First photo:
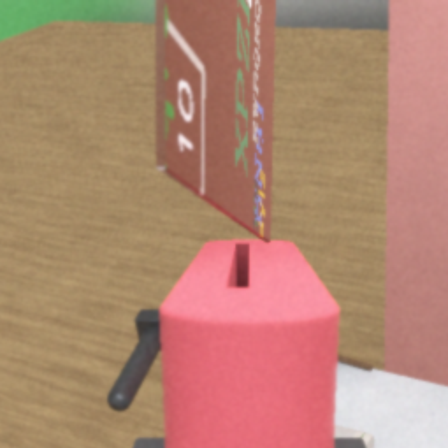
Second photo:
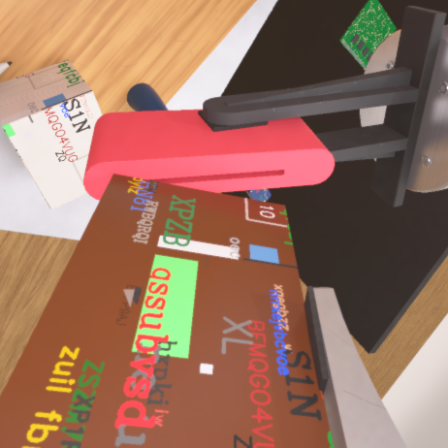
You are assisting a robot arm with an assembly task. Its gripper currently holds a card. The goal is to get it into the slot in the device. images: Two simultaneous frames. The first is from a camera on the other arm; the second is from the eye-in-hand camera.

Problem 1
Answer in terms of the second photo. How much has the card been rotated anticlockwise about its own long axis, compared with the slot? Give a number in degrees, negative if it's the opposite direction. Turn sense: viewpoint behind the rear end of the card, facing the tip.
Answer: -12

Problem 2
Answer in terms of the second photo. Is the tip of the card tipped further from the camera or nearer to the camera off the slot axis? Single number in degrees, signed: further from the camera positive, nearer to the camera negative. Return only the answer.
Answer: 3

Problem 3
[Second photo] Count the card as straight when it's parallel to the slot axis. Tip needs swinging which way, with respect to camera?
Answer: Toward the camera.

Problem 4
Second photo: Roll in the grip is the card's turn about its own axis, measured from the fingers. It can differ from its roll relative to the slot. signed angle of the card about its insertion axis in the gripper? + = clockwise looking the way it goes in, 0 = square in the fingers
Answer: +12°

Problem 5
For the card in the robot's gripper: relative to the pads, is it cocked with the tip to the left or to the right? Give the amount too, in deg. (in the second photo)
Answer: 0 degrees

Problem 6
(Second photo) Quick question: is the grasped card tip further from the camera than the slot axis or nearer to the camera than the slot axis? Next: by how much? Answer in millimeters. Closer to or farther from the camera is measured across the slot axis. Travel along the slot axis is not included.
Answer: Further, 1.3 mm

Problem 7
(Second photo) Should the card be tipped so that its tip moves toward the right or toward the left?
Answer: Its tip should move toward the left.

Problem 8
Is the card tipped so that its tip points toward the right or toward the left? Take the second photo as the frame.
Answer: Its tip points toward the right.
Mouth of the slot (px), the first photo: [240, 259]
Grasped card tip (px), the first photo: [228, 216]
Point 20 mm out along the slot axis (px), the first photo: [240, 78]
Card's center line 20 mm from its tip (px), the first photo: [230, 37]
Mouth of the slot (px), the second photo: [202, 178]
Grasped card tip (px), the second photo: [201, 190]
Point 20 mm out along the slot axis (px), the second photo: [211, 213]
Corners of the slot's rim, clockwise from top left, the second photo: [112, 182], [284, 169], [283, 175], [113, 188]
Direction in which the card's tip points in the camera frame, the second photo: [-0.06, -0.44, 0.90]
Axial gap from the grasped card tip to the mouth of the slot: 5.1 mm
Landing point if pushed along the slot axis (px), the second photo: [199, 182]
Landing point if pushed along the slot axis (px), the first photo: [228, 259]
